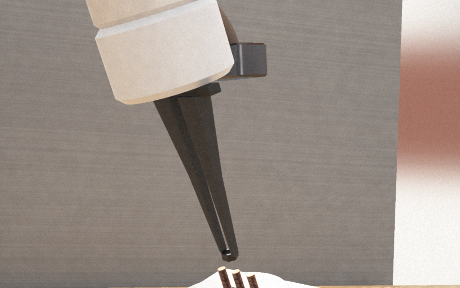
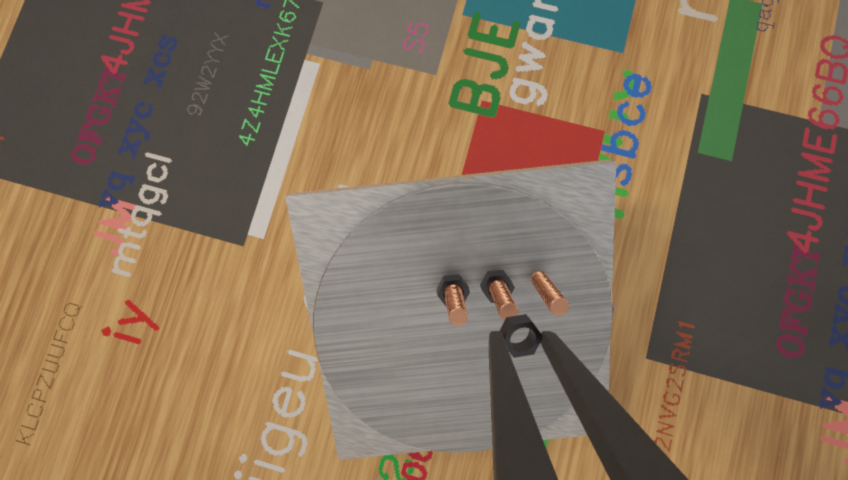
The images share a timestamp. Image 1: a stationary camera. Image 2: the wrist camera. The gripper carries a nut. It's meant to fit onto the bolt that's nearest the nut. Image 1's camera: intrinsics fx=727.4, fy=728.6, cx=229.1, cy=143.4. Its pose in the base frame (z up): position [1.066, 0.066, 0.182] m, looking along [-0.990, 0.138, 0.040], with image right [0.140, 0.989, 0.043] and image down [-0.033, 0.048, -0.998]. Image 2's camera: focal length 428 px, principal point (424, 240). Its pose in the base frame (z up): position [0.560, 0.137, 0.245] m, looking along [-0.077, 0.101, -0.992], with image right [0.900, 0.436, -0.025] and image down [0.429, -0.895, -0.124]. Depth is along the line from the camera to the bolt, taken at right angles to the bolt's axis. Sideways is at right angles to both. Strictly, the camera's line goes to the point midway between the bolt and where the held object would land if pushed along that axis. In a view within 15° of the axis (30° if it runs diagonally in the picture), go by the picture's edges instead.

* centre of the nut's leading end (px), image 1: (230, 258)
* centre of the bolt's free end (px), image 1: (235, 271)
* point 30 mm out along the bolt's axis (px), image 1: (222, 230)
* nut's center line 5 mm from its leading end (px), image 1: (229, 251)
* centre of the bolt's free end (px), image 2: (508, 312)
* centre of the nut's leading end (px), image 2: (516, 331)
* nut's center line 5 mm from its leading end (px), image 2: (523, 339)
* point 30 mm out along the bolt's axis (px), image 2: (536, 373)
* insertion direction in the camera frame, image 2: [-0.02, -0.30, 0.95]
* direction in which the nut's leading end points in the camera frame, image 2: [-0.12, -0.25, 0.96]
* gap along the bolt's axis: 10.0 mm
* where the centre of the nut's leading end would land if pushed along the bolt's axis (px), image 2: (509, 314)
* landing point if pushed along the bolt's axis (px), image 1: (234, 271)
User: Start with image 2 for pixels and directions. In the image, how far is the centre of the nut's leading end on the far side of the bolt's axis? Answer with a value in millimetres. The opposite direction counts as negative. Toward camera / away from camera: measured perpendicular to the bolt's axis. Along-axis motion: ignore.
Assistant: 0.6
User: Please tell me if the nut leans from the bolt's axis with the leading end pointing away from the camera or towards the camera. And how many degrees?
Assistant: 0.2° away
